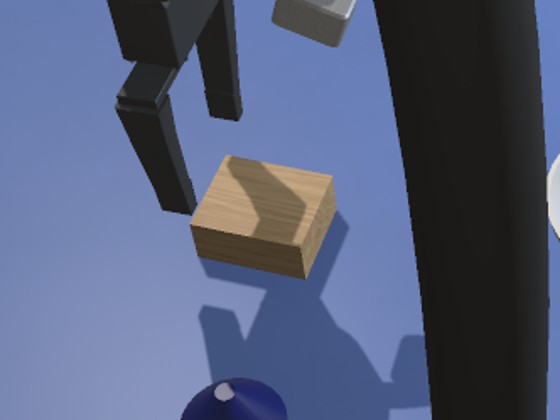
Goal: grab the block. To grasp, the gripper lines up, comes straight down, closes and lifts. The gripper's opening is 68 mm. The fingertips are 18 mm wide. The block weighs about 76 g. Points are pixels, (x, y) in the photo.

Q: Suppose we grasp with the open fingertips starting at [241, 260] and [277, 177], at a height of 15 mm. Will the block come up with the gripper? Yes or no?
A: Yes
